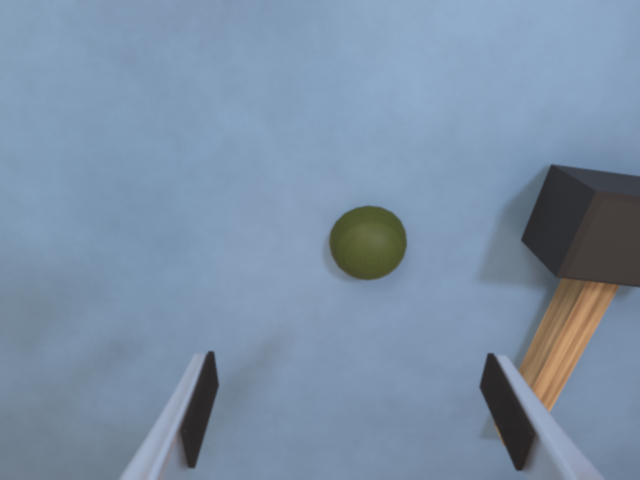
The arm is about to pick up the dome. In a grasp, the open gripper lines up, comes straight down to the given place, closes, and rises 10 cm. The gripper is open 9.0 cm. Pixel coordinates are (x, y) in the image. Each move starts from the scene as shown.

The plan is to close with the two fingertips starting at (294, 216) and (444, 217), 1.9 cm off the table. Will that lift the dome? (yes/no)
no

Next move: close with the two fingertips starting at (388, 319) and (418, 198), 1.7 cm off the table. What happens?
A finger catches its edge, and pushes it aside.
